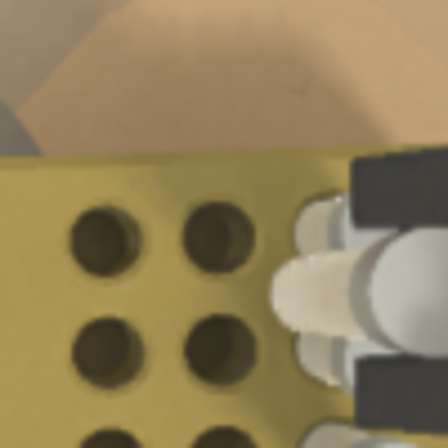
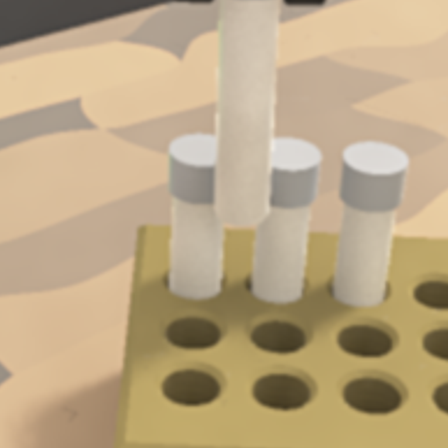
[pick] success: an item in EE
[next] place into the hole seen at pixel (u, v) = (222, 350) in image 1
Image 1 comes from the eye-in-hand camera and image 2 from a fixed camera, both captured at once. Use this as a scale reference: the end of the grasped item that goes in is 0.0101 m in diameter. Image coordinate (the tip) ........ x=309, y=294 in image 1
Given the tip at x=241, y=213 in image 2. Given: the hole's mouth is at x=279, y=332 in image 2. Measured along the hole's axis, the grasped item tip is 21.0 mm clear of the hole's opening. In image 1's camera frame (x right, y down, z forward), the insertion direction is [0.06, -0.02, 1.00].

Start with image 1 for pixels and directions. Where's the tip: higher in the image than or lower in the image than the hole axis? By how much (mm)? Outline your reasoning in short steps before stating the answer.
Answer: Tip at x=309, y=294, hole at x=222, y=350
Gap along the axis ≈ 21.0 mm
Pushed straight in, it lands at x=276, y=290
Its miss has a component of 59.6 px up in the image
Scale that way ≈ 6.97 px/mm
Offset = 59.6 / 6.97 = 8.6 mm
So: 8.6 mm higher
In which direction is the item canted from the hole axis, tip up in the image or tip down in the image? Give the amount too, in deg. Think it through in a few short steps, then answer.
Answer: Tip at x=309, y=294
50 mm back along its center line: x=427, y=292
If it were straight, that would be at x=425, y=305
The difference has a component of 13.6 px up in the image
At about 10.48 px/mm, that's 13.6 / 10.48 = 1.3 mm
Its rear end leans asin(1.3 / 50) = 1° that way, so its tip points down in the image
So: 1° down
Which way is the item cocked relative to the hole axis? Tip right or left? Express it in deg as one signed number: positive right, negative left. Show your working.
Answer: Tip at x=309, y=294
50 mm back along its center line: x=427, y=292
If it were straight, that would be at x=425, y=305
The difference has a component of 2.3 px right
At about 10.71 px/mm, that's 2.3 / 10.71 = 0.2 mm
Its rear end leans asin(0.2 / 50) = 0° that way
So: 0
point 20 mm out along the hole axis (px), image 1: x=247, y=359
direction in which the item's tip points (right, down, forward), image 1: [0.06, 0.00, 1.00]
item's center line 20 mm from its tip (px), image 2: x=245, y=116
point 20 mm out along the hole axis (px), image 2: x=287, y=243
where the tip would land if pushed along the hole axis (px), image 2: x=235, y=306
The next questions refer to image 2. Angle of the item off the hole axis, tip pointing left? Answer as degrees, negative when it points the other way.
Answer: -1
